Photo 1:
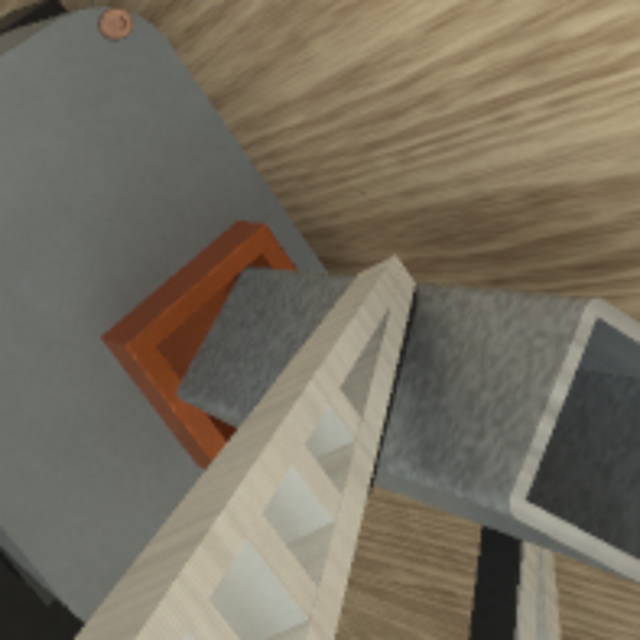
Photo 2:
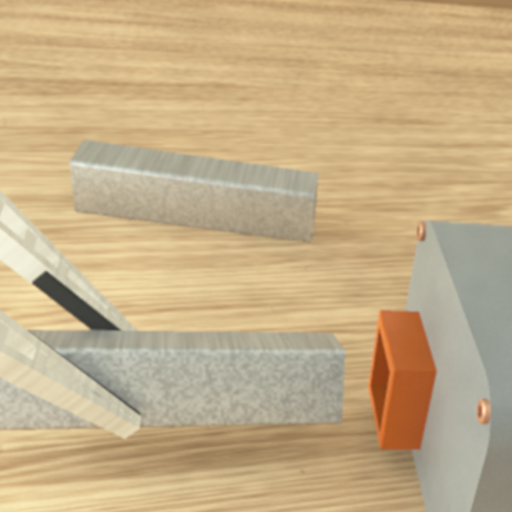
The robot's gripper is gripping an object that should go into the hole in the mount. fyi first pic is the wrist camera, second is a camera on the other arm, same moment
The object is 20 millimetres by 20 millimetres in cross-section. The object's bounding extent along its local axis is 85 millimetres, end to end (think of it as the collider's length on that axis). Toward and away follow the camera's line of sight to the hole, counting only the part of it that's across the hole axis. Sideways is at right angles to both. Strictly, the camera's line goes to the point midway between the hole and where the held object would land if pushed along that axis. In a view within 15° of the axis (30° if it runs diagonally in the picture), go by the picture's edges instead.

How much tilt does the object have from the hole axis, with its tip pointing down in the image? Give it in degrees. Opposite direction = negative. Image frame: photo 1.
+1
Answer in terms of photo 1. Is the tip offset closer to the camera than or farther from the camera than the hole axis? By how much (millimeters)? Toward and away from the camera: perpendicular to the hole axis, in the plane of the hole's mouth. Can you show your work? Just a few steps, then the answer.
Photo 1: tip at (267, 357), hole at (247, 348)
Photo 2: tip at (336, 377), hole at (379, 379)
Let g be the gap along the axis, d the offset away from photo 1's camera, and s the offset downward in photo 1
s ≈ 0.5 mm
In photo 1 it looks 3.3 mm out along the axis: 0.43 g + 0.9 d = 3.3
In photo 2 it looks 11.3 mm out along the axis: 0.98 g + 0.18 d - 0.02 s = 11.3
Solving: g = 11.9 mm, d = -2.0 mm
=> closer, 2.0 mm
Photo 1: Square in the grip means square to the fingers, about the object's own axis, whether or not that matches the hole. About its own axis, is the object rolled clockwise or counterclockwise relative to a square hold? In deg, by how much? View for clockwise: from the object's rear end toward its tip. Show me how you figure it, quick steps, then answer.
Across its tip, its midline runs from (232, 425) to (301, 293)
Square in the fingers, that would run from (213, 409) to (318, 309)
So it's rolled about 22° counterclockwise
=> counterclockwise, 22°
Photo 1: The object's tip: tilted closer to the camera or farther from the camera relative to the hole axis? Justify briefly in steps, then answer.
If it were straight, the object would be seen about 26° from end-on
It's seen about 23° from end-on
Its rear end leans 26 - 23 = 3° closer to the camera, so its tip points farther from the camera
=> farther
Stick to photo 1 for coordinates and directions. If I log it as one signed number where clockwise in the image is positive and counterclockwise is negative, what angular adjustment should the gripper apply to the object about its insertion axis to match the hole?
22°
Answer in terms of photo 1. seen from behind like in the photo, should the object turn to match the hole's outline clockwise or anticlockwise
clockwise
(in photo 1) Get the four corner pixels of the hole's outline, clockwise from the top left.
(155, 346), (262, 252), (330, 349), (231, 448)
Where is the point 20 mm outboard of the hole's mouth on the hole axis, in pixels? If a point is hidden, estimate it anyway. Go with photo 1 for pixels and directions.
(305, 365)
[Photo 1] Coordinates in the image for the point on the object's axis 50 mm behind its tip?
(438, 397)
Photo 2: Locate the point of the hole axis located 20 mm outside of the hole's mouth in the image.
(304, 377)
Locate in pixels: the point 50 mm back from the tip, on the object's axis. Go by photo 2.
(136, 378)
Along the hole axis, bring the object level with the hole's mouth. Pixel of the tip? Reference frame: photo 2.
(380, 378)
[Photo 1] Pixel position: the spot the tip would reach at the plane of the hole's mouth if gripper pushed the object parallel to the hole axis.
(234, 348)
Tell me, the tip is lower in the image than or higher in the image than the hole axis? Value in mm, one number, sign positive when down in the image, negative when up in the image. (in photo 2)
-0.3
